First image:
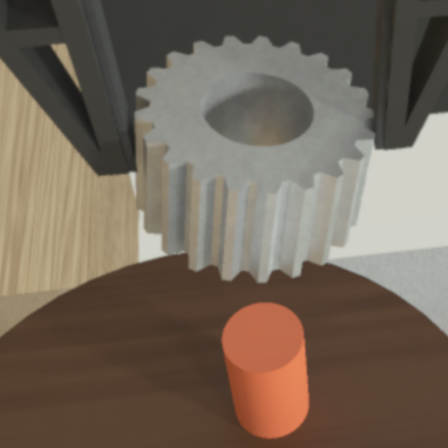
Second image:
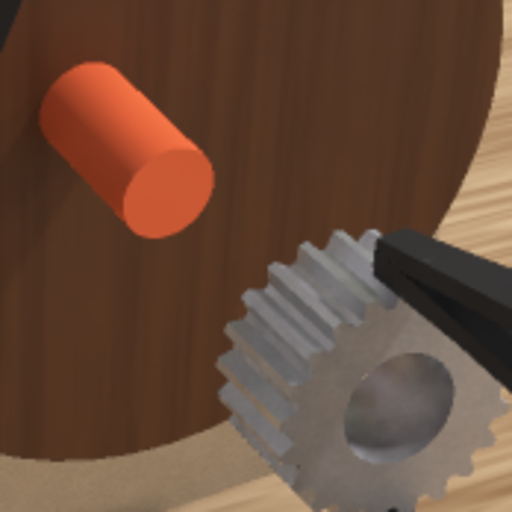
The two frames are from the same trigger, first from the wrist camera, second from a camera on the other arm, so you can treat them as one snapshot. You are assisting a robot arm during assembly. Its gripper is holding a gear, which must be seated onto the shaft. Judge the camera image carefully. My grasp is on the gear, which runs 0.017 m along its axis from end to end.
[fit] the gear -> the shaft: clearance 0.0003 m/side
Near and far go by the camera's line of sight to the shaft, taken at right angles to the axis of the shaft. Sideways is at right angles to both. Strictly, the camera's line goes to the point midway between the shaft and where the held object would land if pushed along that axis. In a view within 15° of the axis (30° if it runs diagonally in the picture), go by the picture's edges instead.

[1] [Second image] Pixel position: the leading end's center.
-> (331,346)
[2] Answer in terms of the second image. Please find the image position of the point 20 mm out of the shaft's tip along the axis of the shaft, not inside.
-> (245,271)
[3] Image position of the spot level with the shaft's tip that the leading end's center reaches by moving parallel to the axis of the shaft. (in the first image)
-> (268,340)
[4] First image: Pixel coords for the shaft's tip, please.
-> (263,336)
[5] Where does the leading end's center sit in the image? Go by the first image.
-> (249,197)
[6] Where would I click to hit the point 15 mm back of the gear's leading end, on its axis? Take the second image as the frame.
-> (392,403)
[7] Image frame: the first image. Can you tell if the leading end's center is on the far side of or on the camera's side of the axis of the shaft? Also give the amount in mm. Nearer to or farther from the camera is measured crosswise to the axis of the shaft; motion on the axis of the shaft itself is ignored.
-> Camera's side, 1 mm
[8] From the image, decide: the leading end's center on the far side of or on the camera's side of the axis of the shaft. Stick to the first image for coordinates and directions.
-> Camera's side
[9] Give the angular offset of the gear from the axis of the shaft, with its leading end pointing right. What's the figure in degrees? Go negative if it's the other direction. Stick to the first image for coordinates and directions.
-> -9
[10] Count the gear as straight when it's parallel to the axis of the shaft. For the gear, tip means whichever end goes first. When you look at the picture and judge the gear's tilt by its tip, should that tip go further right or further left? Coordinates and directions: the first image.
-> The tip should go further right.
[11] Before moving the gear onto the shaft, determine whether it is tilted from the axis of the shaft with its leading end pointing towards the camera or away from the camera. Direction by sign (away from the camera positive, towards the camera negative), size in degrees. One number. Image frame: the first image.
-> -5
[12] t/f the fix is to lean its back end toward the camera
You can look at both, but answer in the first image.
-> true
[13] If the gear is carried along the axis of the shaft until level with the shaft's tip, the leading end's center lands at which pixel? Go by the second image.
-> (174,187)
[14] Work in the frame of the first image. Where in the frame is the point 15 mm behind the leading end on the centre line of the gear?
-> (257,117)
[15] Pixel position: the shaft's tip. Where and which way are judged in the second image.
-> (168,193)
